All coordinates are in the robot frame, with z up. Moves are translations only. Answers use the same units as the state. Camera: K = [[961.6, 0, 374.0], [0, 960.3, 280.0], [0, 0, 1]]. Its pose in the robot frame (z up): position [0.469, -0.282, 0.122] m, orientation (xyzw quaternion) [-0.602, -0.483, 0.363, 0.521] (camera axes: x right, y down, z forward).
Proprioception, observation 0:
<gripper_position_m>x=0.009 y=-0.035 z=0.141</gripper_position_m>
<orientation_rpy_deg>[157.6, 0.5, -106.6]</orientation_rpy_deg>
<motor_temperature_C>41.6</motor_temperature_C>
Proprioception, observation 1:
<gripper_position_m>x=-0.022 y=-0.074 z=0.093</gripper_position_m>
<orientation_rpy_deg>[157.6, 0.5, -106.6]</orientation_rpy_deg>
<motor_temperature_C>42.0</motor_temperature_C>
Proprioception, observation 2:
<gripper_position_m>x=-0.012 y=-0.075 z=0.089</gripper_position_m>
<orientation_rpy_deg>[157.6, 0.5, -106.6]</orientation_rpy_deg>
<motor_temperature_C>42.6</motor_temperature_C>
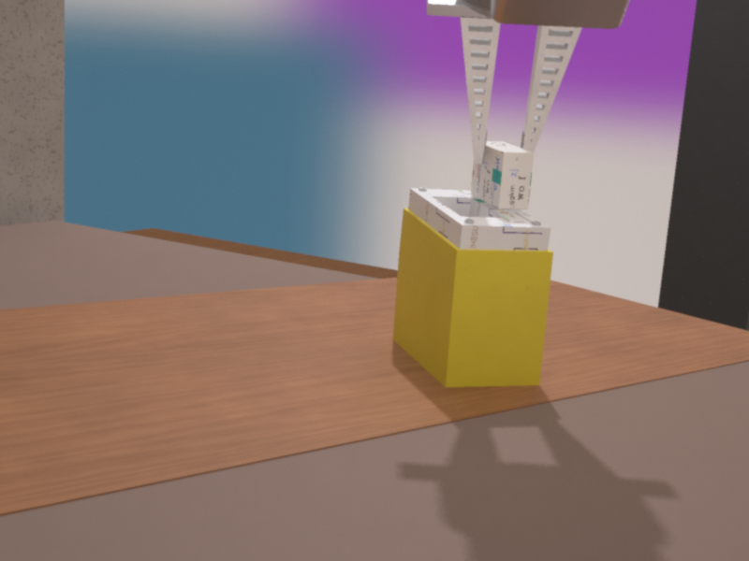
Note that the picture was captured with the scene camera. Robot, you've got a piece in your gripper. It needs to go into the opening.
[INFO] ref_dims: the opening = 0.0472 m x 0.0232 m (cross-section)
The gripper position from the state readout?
x=-0.012 y=-0.075 z=0.089
